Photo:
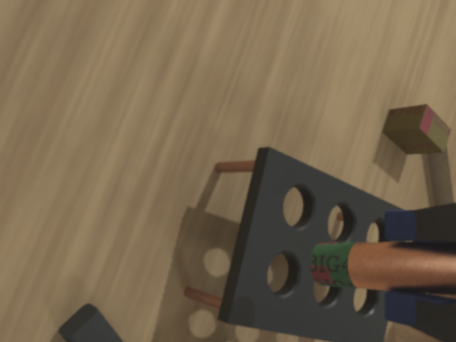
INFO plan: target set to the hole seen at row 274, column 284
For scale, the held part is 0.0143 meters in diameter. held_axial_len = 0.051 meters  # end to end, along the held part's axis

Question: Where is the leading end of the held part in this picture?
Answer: (321, 263)
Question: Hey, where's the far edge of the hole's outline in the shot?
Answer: (299, 277)
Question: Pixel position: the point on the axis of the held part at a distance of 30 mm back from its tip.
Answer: (418, 267)
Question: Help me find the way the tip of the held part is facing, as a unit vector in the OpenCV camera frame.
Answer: [-0.60, 0.06, 0.80]
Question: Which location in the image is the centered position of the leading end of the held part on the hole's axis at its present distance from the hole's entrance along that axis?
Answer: (341, 287)
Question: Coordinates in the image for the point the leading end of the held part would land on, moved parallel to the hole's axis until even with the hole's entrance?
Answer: (265, 253)
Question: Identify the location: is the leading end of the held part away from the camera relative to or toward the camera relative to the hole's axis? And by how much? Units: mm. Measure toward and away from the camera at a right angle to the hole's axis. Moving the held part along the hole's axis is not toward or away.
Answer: toward, 13 mm
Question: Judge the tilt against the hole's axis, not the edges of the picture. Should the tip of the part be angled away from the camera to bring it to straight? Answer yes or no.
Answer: yes
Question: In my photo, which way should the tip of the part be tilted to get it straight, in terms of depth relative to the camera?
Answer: Away from the camera
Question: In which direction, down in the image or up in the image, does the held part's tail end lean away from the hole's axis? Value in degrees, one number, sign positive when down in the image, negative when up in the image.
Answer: -8.0
